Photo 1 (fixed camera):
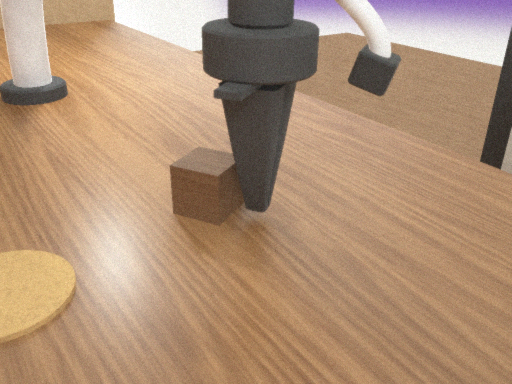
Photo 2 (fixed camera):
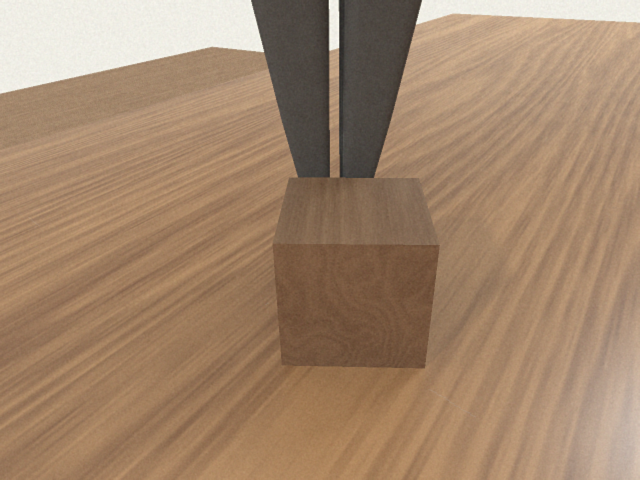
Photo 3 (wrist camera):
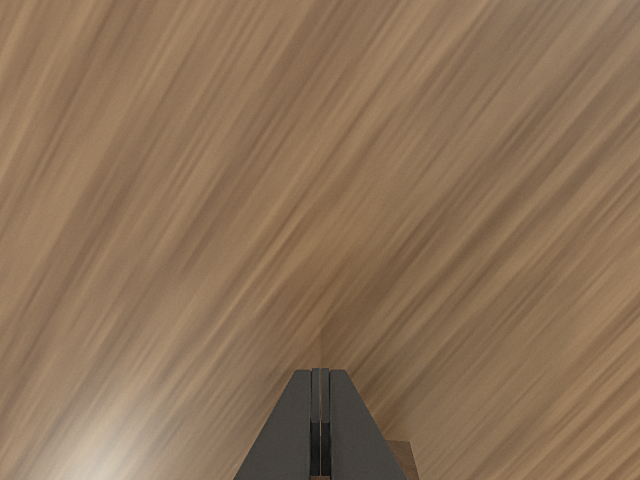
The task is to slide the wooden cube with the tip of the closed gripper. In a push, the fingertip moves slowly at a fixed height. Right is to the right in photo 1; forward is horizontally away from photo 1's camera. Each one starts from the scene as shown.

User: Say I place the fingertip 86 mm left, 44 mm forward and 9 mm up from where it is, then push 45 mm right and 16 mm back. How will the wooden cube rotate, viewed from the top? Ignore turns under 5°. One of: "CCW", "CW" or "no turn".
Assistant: CW

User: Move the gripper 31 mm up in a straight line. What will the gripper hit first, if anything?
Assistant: Nothing

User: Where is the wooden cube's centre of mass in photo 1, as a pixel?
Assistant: (208, 184)

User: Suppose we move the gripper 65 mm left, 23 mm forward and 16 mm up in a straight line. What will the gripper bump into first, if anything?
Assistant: The wooden cube

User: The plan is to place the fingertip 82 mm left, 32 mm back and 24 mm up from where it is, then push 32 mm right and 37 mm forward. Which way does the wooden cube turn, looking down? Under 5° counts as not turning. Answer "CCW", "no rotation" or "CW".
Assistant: no rotation

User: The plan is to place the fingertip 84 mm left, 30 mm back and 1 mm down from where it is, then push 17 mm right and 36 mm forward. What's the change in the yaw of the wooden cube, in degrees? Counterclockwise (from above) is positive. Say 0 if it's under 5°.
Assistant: -20

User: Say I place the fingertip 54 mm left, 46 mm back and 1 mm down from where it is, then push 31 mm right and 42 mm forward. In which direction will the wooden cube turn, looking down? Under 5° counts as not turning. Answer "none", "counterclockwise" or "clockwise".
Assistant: counterclockwise

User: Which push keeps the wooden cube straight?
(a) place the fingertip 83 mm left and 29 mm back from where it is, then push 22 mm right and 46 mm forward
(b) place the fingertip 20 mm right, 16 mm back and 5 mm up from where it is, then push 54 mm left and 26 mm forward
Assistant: (b)

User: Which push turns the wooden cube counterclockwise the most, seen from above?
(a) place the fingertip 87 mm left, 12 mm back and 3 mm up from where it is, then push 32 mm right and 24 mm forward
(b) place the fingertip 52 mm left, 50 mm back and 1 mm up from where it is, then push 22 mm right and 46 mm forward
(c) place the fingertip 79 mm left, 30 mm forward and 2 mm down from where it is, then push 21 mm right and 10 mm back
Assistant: (b)

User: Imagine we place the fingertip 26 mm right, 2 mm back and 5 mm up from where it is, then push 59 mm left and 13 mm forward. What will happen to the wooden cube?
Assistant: It slides along with almost no turn.
